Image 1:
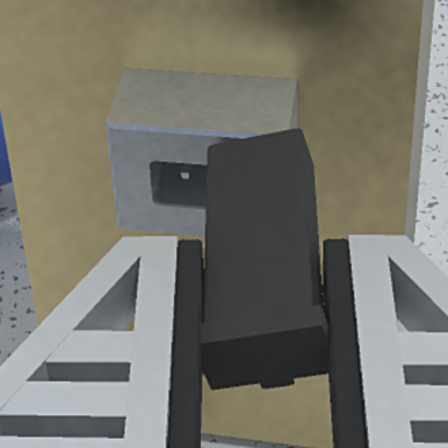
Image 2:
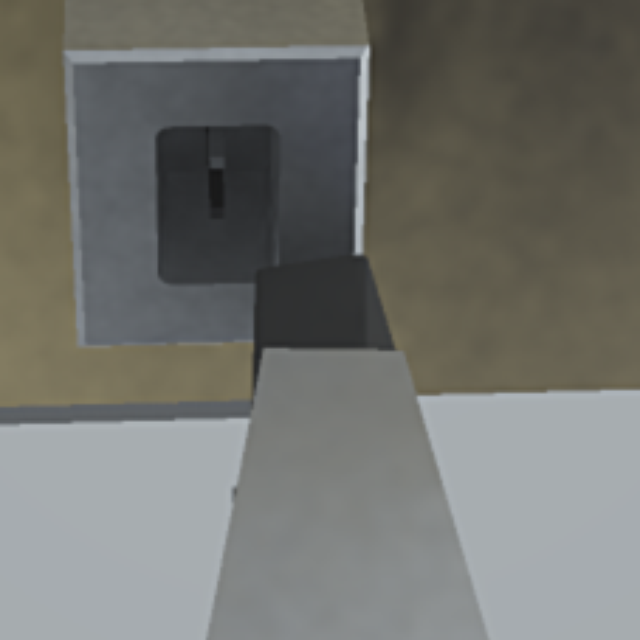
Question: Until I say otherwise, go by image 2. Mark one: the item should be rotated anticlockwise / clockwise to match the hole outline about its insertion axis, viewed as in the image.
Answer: clockwise

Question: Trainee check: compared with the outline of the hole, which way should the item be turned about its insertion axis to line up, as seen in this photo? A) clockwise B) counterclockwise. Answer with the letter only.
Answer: A

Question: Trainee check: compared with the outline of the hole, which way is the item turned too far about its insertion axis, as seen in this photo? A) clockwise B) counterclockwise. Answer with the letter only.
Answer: B

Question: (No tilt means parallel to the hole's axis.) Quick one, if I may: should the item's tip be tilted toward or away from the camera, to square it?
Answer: Away

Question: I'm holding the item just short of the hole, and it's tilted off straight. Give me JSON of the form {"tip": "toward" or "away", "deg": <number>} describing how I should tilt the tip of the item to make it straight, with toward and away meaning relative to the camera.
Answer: {"tip": "away", "deg": 8}

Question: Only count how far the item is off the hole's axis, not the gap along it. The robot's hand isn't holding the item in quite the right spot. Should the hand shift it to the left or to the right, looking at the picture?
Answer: It should shift it to the left.

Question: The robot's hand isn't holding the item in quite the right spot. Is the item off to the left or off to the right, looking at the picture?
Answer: It's off to the right.

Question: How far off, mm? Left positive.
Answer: -4.9 mm

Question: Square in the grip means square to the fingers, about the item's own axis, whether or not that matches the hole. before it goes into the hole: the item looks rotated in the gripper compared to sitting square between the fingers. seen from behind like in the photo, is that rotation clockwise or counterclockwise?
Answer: counterclockwise

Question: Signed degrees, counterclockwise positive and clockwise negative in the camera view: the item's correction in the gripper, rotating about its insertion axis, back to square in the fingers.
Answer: -14°

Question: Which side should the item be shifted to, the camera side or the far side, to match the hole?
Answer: The camera side, 6.7 mm.

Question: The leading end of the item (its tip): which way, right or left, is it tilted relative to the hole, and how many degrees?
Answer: Right, 4°

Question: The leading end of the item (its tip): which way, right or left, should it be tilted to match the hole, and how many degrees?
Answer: Left, 4°

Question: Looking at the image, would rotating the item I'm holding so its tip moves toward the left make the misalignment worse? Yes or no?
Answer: No
